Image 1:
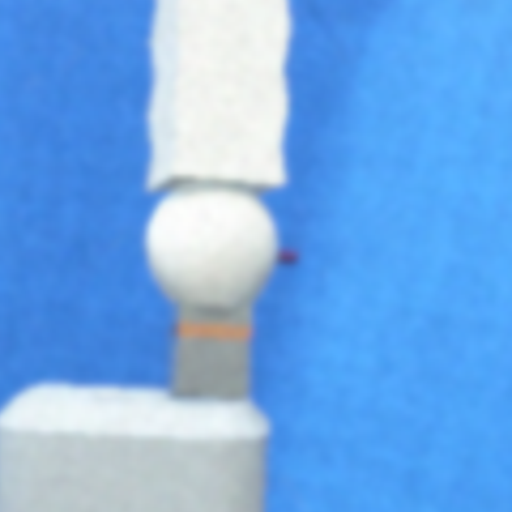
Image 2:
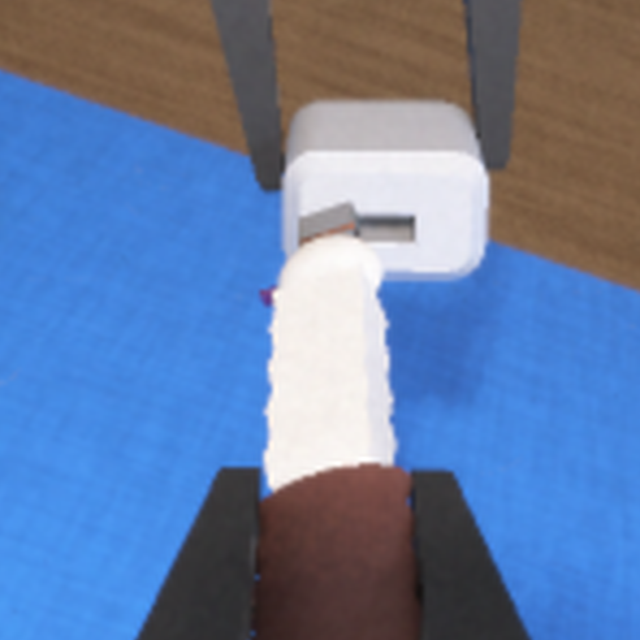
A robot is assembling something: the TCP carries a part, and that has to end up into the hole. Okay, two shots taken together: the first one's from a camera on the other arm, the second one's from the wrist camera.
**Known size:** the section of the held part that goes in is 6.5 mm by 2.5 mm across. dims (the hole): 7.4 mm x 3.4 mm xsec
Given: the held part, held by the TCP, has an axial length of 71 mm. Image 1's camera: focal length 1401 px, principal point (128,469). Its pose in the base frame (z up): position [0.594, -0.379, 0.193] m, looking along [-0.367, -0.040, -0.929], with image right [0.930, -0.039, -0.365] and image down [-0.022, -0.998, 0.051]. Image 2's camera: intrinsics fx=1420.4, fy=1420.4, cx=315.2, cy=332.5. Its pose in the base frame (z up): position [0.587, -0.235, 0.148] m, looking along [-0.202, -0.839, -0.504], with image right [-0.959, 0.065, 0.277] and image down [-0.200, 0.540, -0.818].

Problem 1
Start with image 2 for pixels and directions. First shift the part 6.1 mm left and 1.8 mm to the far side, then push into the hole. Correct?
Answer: No. That move goes the wrong way. Swing the part's back end 10 degrees to the near side, pivoting on its leading end. Turn it 21 degrees clockwise, as seen from its back end. Move the part 6.1 mm right and 1.8 mm to the far side. Then push it straight in.

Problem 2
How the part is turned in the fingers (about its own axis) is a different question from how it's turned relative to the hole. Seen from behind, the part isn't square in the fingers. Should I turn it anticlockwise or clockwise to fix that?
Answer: clockwise

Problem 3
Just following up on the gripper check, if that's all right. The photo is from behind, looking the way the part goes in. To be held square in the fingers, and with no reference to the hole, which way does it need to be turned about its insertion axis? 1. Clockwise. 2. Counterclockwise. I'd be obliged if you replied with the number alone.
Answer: 1
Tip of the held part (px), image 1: (208,396)
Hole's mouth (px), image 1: (138,396)
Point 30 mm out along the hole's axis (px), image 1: (150,43)
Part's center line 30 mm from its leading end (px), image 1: (218,49)
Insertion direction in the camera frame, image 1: [-0.03, 0.98, 0.17]
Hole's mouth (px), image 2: (382,230)
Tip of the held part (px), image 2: (328,217)
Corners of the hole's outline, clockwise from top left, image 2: (350,215), (415,216), (414,244), (349,243)
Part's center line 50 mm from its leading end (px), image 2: (332,518)
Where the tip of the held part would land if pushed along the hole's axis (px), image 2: (328,216)
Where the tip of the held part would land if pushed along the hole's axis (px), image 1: (207,402)

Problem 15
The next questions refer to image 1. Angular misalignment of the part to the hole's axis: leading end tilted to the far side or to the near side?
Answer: Near side

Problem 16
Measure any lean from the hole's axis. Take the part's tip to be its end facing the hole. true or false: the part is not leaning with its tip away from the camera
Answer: true
